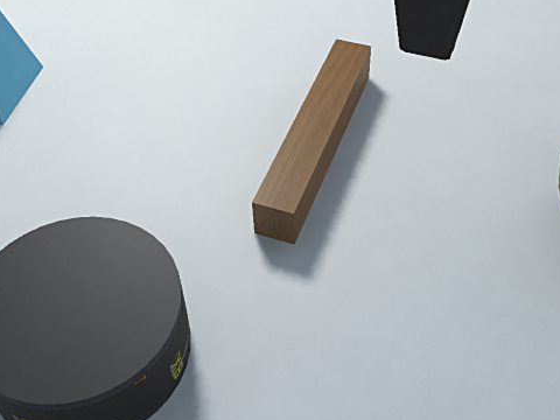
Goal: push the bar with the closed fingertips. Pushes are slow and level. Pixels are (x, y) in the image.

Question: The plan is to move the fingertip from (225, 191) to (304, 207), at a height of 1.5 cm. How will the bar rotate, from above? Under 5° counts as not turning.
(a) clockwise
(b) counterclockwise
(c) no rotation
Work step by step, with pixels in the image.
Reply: In the image, it goes mostly right.
The center of mass is at (317, 132). Projected to the push's height, it's at (317, 126).
The push's line passes below the center of mass.
Pushing right, below the center of mass, turns it counterclockwise.
Answer: b
